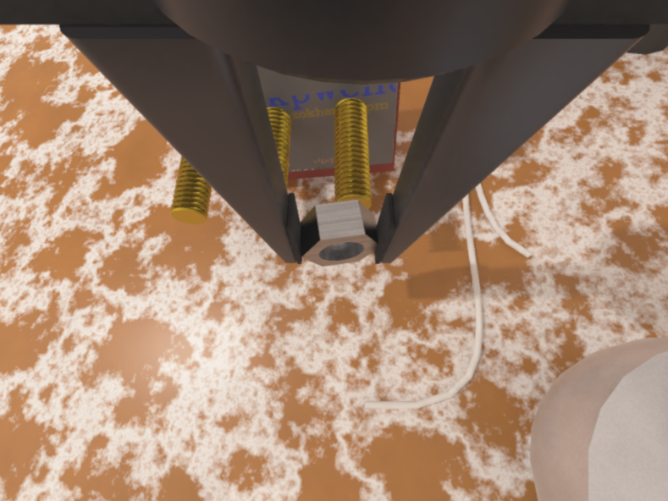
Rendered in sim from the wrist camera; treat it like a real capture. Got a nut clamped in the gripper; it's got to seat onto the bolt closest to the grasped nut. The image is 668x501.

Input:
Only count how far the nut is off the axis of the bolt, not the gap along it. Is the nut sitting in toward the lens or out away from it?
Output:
in
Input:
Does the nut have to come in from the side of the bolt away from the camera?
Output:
No
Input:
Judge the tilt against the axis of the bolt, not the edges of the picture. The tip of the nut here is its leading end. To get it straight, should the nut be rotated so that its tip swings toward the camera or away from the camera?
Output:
Toward the camera
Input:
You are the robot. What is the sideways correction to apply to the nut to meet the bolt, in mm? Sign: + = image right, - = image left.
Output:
+8.6 mm
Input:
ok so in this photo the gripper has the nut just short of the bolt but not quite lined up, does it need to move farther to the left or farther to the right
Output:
farther to the right
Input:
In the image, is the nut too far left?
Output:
Yes
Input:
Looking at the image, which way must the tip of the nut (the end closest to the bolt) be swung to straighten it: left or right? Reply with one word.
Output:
right
